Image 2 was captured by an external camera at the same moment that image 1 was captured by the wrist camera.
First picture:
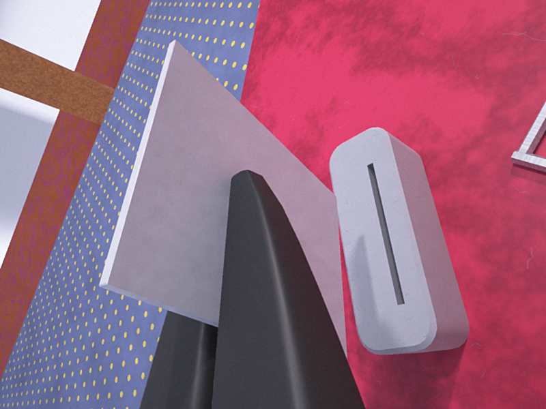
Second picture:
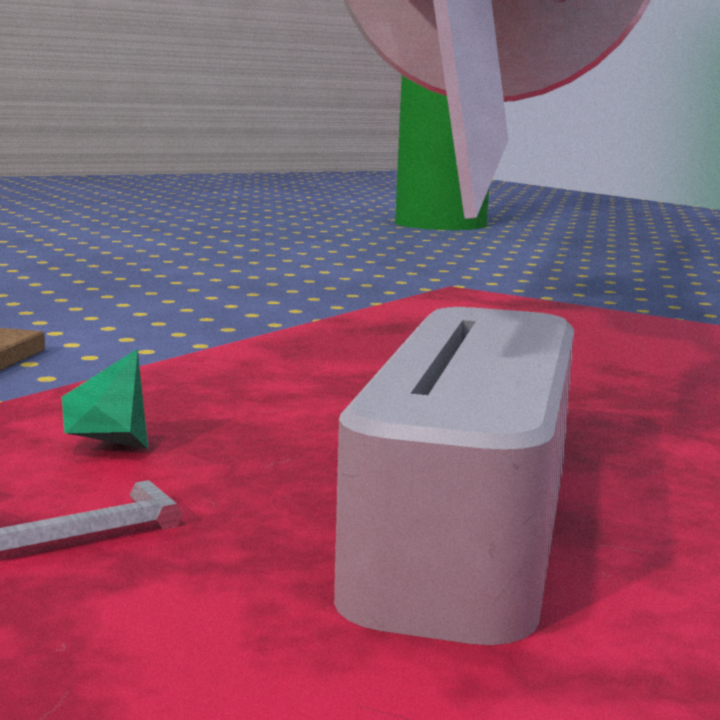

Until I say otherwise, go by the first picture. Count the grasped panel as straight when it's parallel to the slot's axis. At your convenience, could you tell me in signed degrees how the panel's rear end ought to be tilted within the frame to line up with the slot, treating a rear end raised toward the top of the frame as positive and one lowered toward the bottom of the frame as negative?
-14°
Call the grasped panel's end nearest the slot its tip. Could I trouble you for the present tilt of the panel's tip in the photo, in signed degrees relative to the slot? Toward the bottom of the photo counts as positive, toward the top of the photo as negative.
+14°
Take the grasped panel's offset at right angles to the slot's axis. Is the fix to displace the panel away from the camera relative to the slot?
Yes
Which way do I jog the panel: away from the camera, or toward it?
away
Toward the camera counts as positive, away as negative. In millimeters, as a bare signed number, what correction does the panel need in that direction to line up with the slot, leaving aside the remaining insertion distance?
-7.6
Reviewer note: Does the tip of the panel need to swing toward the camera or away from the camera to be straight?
The tip needs to swing 3° toward the camera.
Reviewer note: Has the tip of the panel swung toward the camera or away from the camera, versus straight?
The tip has swung 3° away from the camera.
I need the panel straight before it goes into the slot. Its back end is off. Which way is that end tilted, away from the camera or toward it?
Toward the camera.
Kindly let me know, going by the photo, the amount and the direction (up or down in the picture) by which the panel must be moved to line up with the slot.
Up, 20.5 mm
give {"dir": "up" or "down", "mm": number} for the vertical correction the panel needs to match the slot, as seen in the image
{"dir": "up", "mm": 20.5}
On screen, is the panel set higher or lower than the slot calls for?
lower
